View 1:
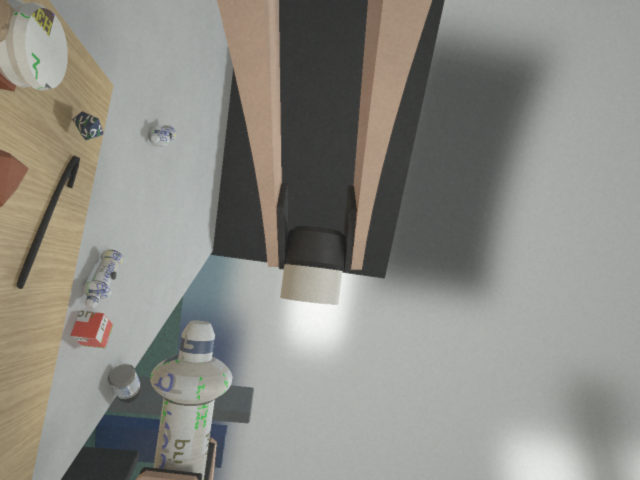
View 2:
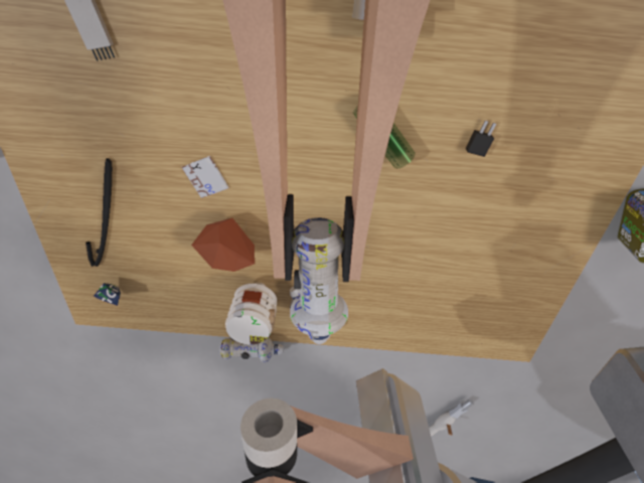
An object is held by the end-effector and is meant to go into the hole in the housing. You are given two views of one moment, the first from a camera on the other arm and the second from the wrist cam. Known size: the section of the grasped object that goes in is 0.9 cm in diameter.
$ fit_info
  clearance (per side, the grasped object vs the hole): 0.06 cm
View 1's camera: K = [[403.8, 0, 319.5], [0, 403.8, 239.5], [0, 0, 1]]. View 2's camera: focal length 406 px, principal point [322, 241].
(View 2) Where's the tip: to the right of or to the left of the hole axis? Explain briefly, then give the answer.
Tip at [319, 338], hole at [268, 423]
Gap along the axis ≈ 8.6 mm
Pushed straight in, it lands at [319, 352]
Its miss has a component of 50.9 px to the right
Scale that way ≈ 2.62 px/mm
Offset = 50.9 / 2.62 = 19.4 mm
So: Right

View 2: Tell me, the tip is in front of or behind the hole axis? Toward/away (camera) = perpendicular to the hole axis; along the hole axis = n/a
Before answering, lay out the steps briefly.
View 2: tip at [319, 338], hole at [268, 423]
View 1: tip at [200, 322], hole at [309, 300]
Let g be the gap along the axis, d the offset away from view 2's camera, and s the offset to the right in view 2
s ≈ 19.4 mm
In view 2 it looks 28.0 mm out along the axis: 0.49 g + 0.86 d - 0.11 s = 28.0
In view 1 it looks 9.7 mm out along the axis: 1.0 g + 0.06 s = 9.7
Solving: g = 8.5 mm, d = 30.2 mm
So: Behind
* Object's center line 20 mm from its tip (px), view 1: [190, 393]
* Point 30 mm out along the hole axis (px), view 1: [298, 392]
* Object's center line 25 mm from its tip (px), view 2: [318, 293]
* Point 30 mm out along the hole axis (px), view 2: [264, 371]
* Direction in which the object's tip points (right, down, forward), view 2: [0.01, 0.80, 0.60]
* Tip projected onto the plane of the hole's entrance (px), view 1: [204, 292]

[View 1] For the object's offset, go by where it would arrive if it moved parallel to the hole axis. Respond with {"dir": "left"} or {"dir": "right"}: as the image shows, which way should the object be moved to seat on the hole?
{"dir": "right"}

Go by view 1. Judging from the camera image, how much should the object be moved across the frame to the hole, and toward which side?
32.1 mm toward the right
